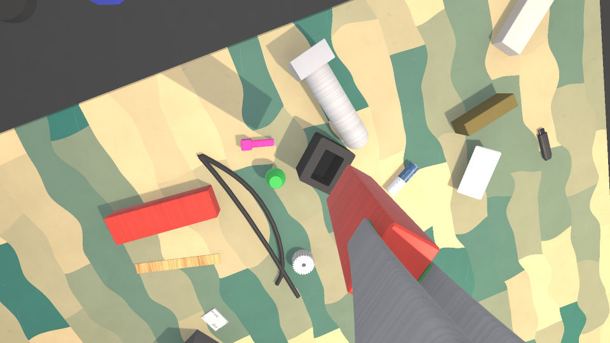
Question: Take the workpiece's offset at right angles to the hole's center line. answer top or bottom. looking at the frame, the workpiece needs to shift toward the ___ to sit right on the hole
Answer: bottom
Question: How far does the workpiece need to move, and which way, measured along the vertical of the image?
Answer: 4.3 mm toward the bottom
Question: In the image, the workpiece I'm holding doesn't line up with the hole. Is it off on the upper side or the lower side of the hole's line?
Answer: upper
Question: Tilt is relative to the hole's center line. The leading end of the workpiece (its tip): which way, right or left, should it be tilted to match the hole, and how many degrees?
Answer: Left, 6°
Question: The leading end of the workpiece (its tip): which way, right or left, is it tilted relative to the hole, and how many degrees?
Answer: Right, 6°
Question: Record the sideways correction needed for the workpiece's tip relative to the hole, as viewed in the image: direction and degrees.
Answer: Left, 6°
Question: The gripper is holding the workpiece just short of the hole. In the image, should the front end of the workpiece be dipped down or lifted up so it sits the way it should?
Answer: up
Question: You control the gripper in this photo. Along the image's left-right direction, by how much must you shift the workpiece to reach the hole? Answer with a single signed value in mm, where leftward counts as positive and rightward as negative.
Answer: +1.8 mm
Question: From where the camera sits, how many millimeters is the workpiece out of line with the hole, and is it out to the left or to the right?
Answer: 1.8 mm, to the right
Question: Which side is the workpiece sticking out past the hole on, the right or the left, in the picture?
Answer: right
